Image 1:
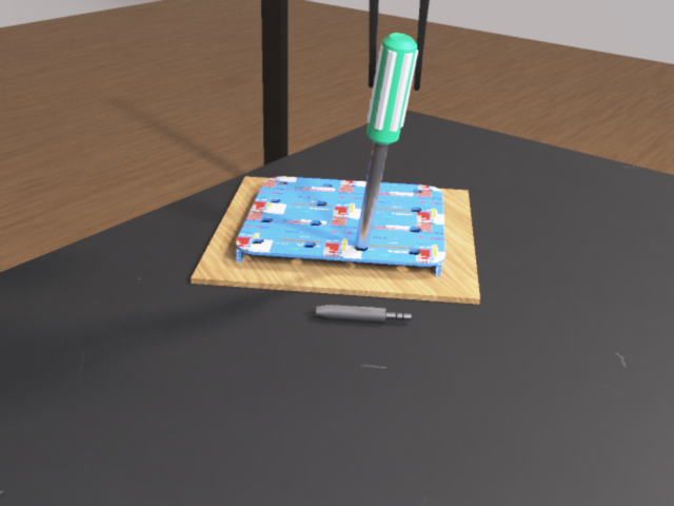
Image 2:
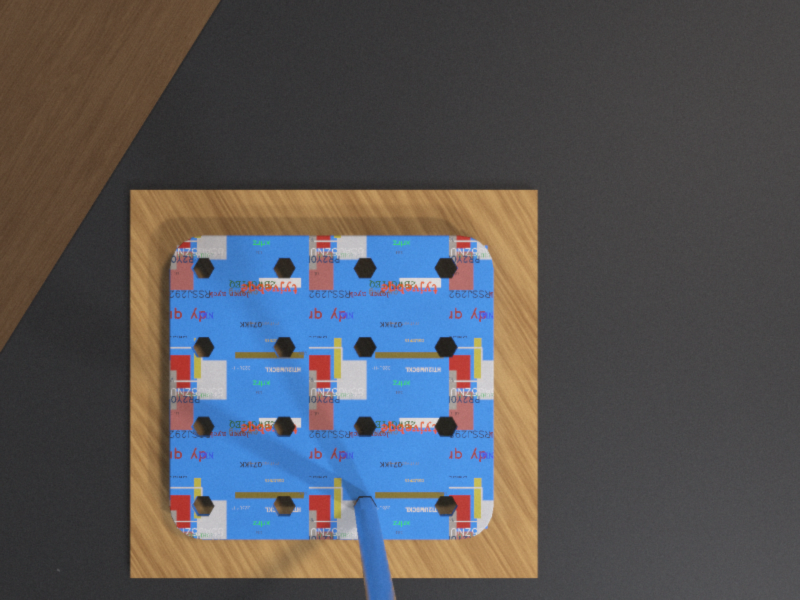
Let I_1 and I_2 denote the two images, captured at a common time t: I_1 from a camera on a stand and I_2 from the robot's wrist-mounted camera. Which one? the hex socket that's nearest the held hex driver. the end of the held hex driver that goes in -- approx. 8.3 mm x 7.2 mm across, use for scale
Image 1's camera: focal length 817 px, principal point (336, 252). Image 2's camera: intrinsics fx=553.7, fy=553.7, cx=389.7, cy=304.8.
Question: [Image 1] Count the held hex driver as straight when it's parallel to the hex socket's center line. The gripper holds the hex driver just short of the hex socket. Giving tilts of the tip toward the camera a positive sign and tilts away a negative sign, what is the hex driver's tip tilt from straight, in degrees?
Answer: -7°

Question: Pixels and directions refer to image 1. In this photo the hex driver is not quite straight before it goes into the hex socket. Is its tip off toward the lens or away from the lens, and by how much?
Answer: Away from the lens, 7°

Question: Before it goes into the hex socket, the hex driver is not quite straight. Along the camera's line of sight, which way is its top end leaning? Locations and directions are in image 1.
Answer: Toward the camera

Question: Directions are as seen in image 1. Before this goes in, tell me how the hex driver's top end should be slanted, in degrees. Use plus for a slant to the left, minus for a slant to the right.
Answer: +7°

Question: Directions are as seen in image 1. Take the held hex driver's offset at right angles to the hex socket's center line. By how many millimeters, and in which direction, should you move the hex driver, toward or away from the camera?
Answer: 0.6 mm toward the camera

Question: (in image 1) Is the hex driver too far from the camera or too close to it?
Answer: Too far from the camera, by 0.6 mm.

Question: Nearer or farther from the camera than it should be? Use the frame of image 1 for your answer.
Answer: farther
